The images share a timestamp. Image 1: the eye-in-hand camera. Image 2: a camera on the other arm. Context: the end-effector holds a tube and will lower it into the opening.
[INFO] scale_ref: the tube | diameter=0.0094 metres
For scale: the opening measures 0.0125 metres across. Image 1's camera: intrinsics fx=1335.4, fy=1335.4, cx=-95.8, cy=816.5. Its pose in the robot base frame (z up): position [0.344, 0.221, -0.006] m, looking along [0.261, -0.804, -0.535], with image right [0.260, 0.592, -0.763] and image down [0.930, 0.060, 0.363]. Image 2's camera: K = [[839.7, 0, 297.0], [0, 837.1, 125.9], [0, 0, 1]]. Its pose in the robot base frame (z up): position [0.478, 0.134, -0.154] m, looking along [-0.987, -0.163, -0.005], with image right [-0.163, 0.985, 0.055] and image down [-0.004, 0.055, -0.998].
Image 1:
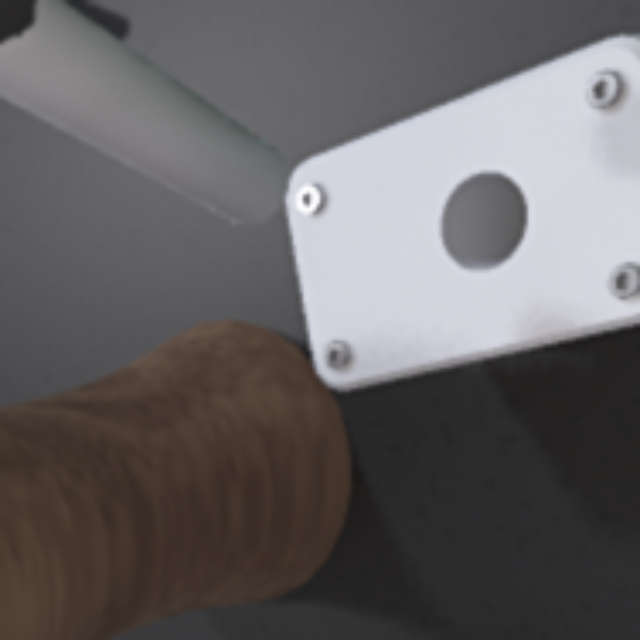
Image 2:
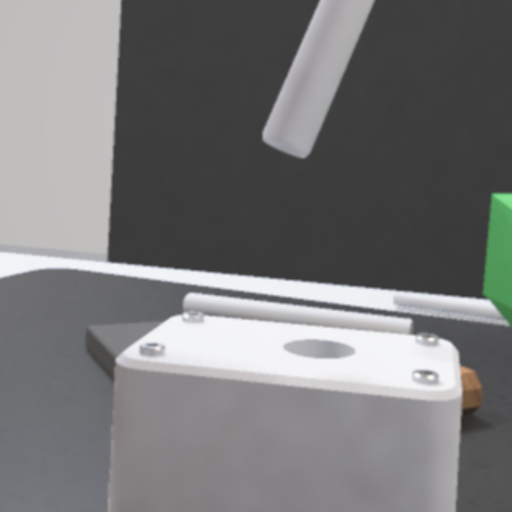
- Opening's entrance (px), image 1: (483, 222)
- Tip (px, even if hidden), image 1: (257, 187)
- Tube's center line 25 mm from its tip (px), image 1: (173, 136)
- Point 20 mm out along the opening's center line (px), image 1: (399, 241)
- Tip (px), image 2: (284, 148)
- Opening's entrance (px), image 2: (319, 348)
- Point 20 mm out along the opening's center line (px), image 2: (326, 230)
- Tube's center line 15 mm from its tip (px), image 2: (315, 75)
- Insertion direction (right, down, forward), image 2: [-0.05, 1.00, 0.00]
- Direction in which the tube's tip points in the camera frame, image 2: [-0.39, 0.91, -0.17]
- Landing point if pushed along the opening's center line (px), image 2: (274, 328)
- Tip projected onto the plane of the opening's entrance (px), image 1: (404, 161)
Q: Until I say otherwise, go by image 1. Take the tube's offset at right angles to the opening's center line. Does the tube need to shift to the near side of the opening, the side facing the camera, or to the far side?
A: near
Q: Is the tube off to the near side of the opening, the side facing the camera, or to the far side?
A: far
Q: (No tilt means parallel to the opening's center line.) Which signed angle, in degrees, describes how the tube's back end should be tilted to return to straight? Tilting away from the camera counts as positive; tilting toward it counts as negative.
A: +16.6°
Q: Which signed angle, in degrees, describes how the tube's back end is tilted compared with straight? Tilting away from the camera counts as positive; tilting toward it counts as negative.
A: -16.6°
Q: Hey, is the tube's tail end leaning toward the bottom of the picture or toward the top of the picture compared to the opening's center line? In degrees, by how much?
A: 14.9° up
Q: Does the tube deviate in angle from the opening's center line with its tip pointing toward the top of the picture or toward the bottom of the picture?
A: Down
